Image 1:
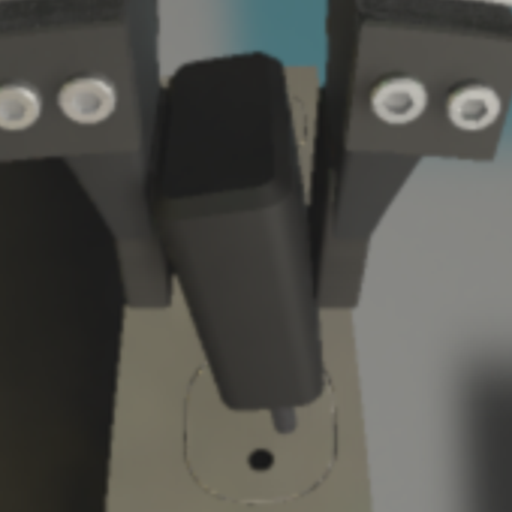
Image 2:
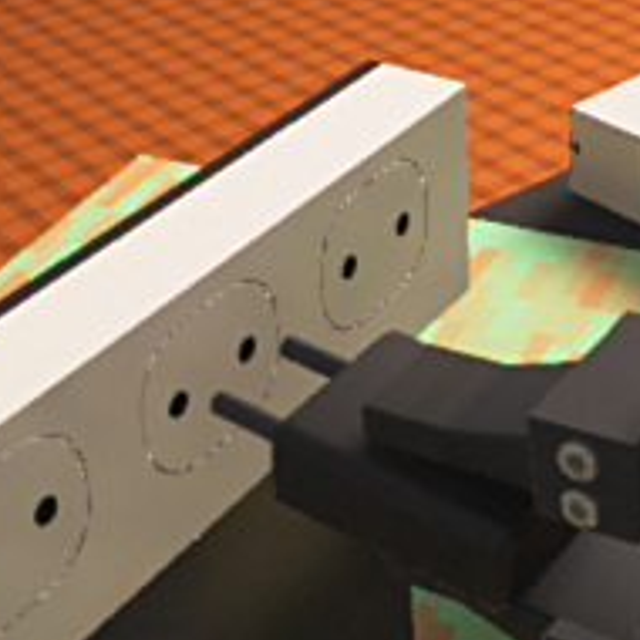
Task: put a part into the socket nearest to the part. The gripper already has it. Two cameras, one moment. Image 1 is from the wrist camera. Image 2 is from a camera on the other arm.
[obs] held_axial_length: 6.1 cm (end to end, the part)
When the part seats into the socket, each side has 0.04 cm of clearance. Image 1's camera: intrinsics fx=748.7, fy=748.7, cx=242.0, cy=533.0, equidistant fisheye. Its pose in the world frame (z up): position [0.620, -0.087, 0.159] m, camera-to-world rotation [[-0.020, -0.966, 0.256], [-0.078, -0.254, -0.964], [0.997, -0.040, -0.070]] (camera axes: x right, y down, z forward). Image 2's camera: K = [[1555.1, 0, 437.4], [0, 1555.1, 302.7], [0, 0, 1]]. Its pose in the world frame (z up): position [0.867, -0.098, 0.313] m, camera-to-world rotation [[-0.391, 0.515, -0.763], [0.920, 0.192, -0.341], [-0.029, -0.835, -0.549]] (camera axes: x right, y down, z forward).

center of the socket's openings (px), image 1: [259, 418]
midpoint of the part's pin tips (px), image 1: [284, 383]
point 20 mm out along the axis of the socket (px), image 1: [253, 358]
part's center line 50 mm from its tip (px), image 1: [235, 179]
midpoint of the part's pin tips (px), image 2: [251, 372]
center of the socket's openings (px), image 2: [213, 376]
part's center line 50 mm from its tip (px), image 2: [502, 490]
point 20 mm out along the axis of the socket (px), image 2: [305, 410]
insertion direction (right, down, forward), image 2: [-0.84, -0.27, 0.46]
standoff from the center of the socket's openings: 10.1 mm
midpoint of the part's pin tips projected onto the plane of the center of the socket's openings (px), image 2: [206, 355]
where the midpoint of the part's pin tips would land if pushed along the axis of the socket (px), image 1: [286, 412]
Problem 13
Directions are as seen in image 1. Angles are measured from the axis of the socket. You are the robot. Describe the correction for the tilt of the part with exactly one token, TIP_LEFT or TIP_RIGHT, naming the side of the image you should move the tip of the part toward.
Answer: TIP_LEFT
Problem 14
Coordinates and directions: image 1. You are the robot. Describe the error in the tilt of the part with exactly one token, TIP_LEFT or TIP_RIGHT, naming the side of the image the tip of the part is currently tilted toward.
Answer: TIP_RIGHT
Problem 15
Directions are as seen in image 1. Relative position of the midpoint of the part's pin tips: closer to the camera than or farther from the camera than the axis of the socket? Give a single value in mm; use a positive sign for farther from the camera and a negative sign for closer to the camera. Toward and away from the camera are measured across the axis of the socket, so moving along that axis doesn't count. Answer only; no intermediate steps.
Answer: 1.0
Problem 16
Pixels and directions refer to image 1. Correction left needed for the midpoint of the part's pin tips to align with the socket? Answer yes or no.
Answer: yes
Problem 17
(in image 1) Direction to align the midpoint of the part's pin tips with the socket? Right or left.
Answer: left
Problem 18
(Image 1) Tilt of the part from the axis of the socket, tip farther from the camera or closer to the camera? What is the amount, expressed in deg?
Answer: closer, 0.4°
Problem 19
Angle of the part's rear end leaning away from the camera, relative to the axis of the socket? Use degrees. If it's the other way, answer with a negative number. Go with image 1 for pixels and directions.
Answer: 0.4
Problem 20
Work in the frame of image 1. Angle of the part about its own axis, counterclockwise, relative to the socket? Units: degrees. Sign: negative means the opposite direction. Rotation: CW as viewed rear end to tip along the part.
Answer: -0.4
